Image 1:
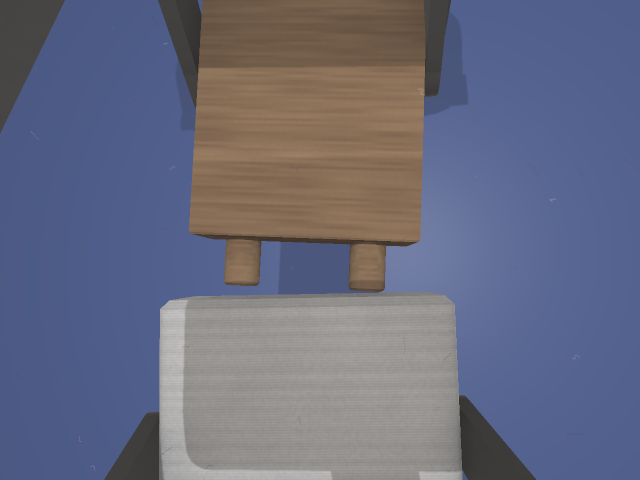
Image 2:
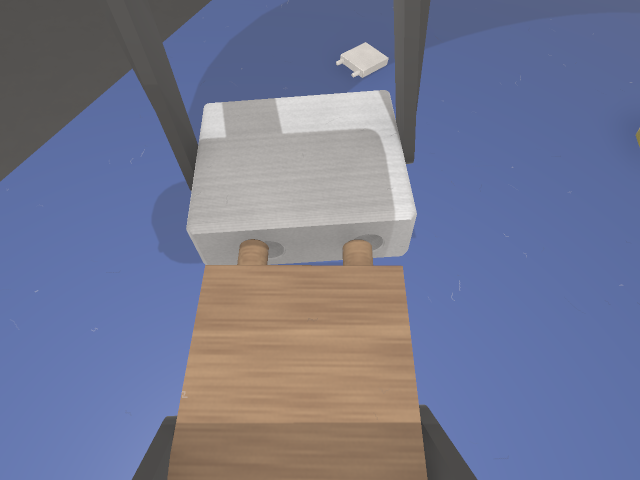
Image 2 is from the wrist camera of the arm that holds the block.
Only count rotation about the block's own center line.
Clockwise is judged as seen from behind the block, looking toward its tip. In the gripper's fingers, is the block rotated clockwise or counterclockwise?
Counterclockwise
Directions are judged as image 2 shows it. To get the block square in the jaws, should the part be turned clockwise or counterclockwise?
Clockwise
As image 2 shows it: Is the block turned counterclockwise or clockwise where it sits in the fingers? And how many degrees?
3.9° counterclockwise
